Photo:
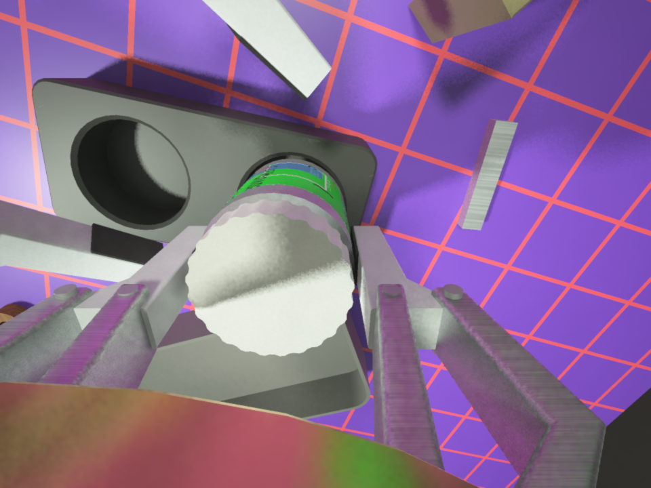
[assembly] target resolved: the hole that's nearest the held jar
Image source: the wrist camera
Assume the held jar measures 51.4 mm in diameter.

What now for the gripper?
Tilt the held jar's rear end 3° away from the viewer, pivoting on its leading end. Shift the held jar 1.1 mm to the left and 1.5 mm away from the viewer. Then guide it straight in.
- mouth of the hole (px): (291, 208)
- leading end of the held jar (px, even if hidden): (293, 210)
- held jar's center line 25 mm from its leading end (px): (287, 229)
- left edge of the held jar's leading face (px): (246, 198)
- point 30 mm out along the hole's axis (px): (285, 233)
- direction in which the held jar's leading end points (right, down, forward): [0.00, -0.42, 0.91]
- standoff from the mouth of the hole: 5.8 mm
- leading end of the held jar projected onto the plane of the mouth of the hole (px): (294, 206)
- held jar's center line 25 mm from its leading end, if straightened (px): (288, 231)
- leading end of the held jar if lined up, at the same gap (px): (290, 212)
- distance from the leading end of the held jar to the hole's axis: 1.8 mm
